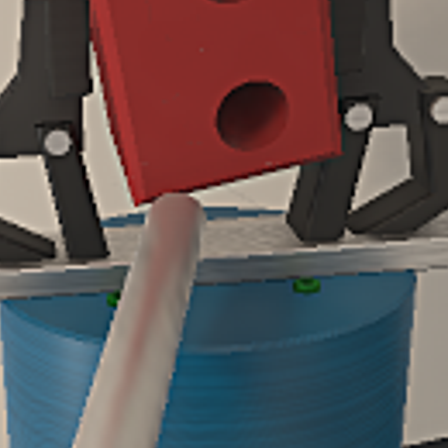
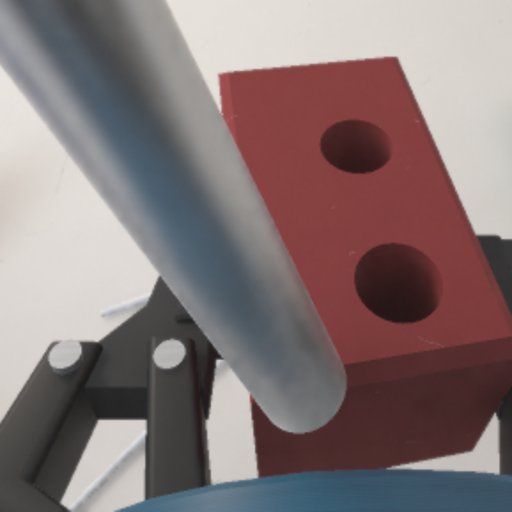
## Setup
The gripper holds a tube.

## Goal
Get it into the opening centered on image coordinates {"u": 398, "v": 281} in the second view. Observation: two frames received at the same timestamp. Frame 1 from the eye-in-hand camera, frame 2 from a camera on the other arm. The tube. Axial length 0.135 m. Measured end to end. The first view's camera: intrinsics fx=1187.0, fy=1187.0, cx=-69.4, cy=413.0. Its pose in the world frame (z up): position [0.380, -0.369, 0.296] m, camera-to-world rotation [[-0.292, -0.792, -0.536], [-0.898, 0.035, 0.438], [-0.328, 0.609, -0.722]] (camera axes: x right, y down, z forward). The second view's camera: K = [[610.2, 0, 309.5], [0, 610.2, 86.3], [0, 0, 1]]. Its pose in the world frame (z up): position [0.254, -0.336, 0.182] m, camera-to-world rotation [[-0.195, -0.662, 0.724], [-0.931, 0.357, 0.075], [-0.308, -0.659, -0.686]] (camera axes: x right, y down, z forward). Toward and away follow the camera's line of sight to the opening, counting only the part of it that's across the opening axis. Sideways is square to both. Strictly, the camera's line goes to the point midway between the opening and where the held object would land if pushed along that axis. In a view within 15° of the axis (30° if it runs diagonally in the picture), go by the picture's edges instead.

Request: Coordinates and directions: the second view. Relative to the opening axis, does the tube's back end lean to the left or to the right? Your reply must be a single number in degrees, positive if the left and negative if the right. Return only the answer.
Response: 16

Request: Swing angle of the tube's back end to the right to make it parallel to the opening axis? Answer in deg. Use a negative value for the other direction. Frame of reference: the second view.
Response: 16

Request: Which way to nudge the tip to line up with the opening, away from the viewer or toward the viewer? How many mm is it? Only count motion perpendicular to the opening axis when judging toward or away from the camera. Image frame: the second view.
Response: away, 18 mm

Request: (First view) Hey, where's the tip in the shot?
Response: (176, 219)

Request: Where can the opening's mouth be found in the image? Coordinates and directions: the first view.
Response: (252, 116)

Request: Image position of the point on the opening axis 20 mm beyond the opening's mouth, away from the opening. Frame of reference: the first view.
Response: (280, 161)

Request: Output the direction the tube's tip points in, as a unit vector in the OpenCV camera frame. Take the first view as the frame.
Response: [0.28, -0.55, 0.79]

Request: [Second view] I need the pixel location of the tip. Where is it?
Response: (303, 384)

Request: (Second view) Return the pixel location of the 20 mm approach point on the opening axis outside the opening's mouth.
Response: (419, 191)

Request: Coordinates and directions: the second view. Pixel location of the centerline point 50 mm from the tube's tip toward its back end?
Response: (102, 55)

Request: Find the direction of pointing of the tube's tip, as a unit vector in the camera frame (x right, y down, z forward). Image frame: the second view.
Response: [0.25, 0.73, 0.64]

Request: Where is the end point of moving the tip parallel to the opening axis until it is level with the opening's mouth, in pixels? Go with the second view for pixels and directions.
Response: (302, 399)

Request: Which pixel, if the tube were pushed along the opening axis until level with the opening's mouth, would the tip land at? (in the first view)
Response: (172, 209)
